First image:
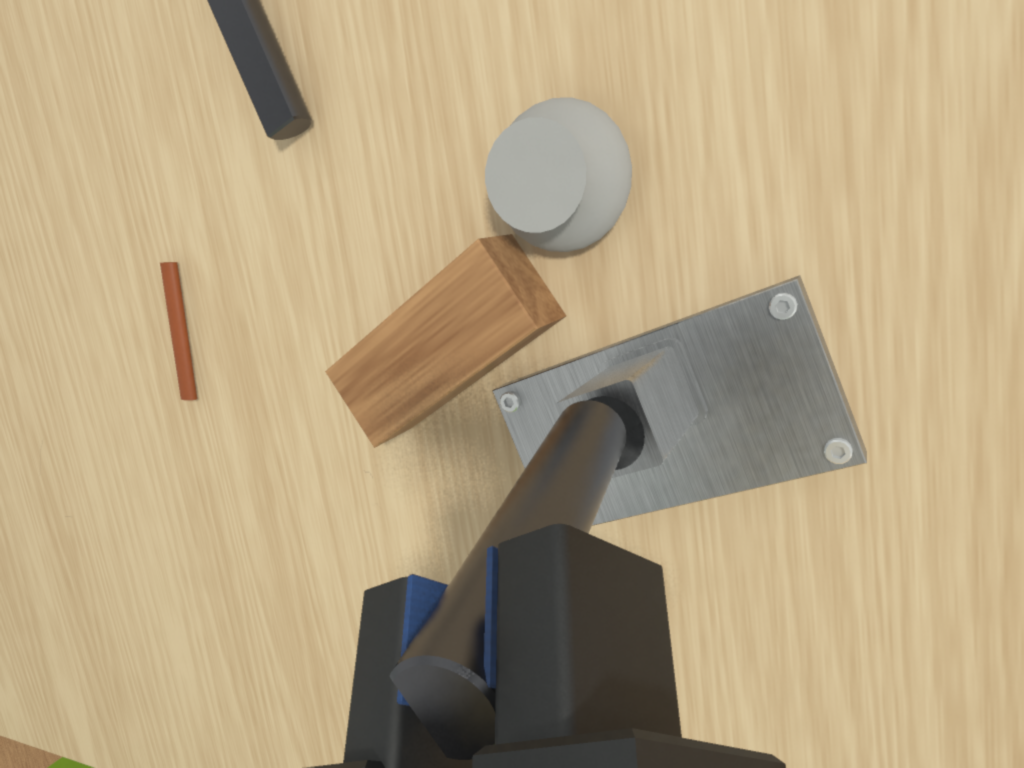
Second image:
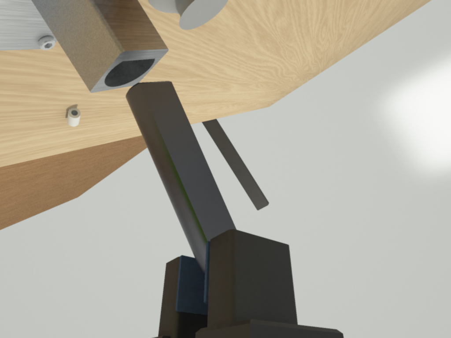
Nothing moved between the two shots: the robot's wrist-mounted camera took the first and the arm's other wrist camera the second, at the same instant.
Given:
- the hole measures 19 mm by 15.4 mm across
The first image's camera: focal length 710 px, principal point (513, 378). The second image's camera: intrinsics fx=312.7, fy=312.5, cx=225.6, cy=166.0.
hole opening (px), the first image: (606, 433)
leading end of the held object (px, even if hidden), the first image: (591, 431)
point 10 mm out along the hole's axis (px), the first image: (592, 446)
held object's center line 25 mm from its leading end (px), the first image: (564, 482)
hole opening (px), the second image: (130, 70)
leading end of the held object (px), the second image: (148, 87)
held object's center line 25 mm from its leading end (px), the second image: (176, 153)
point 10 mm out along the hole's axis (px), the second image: (146, 95)
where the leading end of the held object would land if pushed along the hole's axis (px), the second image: (136, 69)
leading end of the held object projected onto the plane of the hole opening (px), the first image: (601, 423)
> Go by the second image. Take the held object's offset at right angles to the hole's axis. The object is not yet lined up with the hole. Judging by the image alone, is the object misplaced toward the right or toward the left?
Toward the right
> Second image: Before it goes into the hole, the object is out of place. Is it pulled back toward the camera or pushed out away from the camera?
Pushed out
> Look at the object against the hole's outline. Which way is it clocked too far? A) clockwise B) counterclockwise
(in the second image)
B
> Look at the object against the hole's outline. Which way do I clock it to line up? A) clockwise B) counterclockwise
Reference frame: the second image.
A
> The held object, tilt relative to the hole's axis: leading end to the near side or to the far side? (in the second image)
far side
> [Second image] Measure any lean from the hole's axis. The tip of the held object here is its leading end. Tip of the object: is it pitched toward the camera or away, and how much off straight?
Away, 4°
